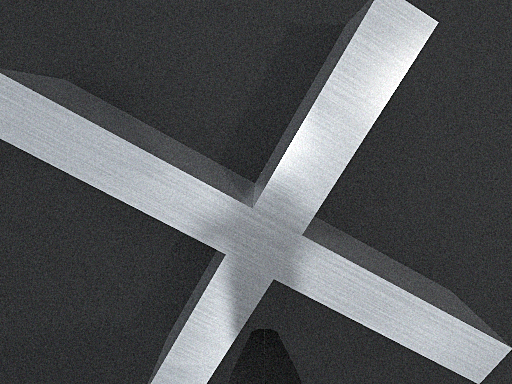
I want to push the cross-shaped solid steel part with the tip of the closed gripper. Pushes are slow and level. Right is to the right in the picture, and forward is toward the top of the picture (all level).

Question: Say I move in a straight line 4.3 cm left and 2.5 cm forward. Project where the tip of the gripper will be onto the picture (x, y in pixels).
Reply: (137, 269)

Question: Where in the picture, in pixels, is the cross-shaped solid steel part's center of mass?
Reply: (263, 225)

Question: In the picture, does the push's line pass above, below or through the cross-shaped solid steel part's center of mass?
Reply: Below it

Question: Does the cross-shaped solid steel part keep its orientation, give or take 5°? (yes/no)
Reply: no

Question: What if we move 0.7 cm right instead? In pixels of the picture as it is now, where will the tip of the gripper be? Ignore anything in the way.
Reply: (283, 334)
